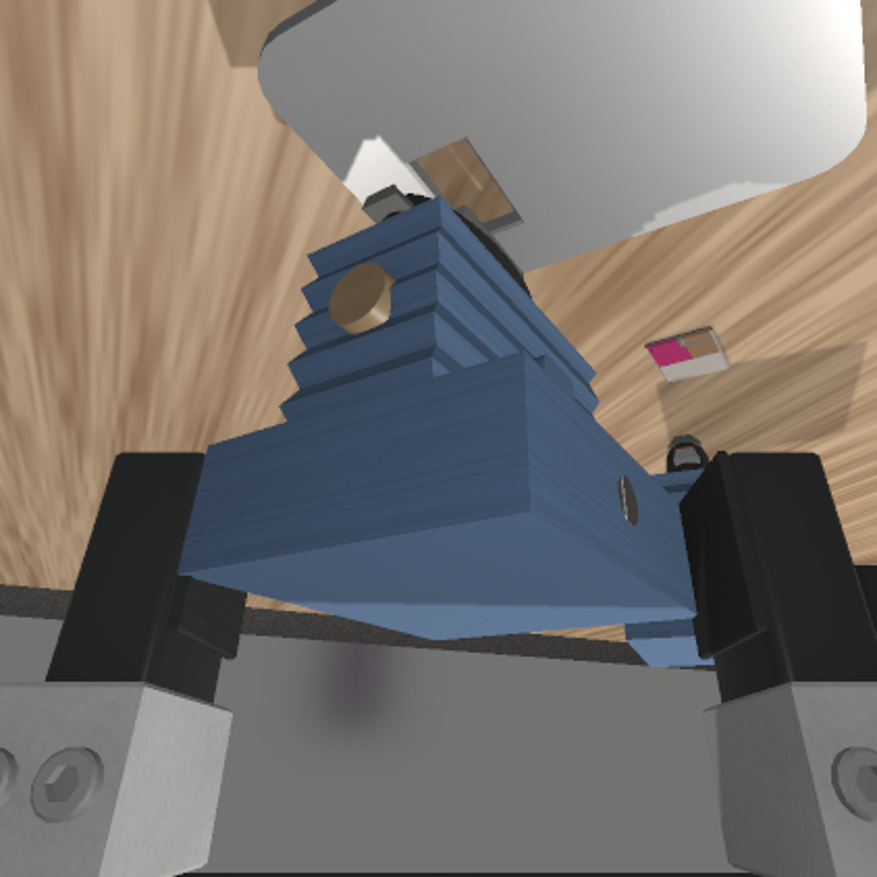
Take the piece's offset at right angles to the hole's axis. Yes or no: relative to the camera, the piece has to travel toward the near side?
Yes
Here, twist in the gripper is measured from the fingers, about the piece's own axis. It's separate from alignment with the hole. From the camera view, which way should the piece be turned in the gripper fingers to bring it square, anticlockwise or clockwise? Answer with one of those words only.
clockwise
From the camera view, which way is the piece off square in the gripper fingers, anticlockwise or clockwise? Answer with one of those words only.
anticlockwise
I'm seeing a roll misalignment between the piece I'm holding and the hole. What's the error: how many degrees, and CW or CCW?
3° CCW
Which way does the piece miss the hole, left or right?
right
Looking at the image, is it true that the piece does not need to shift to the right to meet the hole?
Yes
